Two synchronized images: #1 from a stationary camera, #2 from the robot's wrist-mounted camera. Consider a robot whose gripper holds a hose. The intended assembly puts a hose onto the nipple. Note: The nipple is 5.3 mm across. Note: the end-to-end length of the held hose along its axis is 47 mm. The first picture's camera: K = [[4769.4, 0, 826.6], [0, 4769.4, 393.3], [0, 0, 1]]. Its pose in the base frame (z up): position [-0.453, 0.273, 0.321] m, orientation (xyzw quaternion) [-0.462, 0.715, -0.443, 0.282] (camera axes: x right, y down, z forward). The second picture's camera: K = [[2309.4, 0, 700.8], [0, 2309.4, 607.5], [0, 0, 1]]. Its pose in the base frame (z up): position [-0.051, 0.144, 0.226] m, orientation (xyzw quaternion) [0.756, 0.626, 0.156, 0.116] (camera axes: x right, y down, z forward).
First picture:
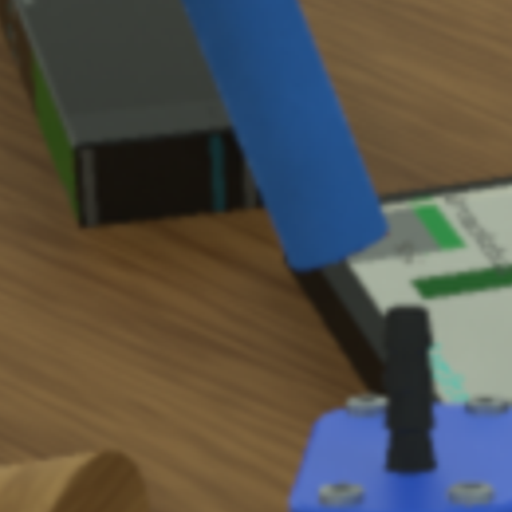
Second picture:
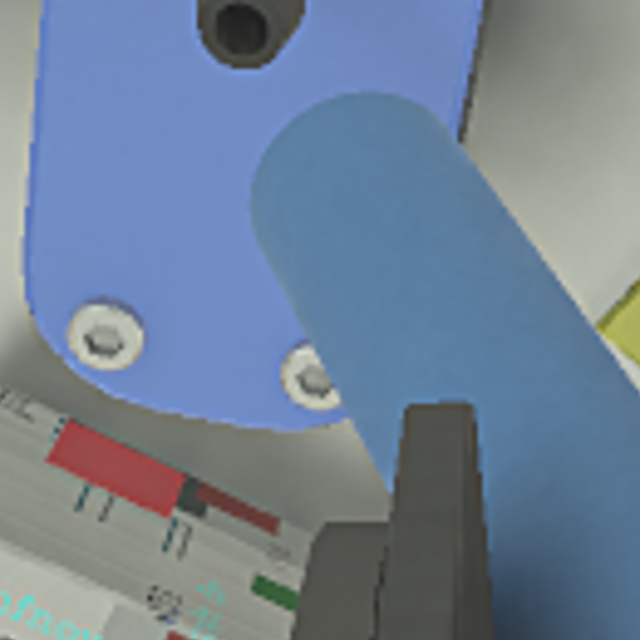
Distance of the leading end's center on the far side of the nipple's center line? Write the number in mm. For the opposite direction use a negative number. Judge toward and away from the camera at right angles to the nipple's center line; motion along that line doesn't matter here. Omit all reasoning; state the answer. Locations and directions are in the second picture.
4.0

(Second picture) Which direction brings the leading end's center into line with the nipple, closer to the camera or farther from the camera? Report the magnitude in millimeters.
4.0 mm closer

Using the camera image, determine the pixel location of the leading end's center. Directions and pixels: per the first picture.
(340, 249)

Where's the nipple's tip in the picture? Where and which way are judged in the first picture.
(407, 308)

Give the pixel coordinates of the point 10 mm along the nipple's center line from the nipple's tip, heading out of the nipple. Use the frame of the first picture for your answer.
(405, 211)

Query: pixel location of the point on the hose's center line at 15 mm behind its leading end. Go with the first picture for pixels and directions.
(286, 114)

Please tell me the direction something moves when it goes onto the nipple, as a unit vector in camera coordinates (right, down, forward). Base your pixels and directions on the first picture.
[0.00, 0.98, 0.20]

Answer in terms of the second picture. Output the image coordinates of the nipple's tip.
(241, 29)

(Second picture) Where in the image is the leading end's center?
(359, 195)

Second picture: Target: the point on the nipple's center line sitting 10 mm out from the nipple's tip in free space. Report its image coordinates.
(212, 117)

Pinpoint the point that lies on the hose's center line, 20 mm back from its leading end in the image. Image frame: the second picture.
(486, 400)

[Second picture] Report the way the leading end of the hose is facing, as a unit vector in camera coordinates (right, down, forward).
[-0.38, -0.56, 0.74]

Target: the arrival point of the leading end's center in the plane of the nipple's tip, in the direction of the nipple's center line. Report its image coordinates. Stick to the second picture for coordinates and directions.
(368, 146)

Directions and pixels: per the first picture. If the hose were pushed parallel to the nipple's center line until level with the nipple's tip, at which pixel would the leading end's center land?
(342, 301)
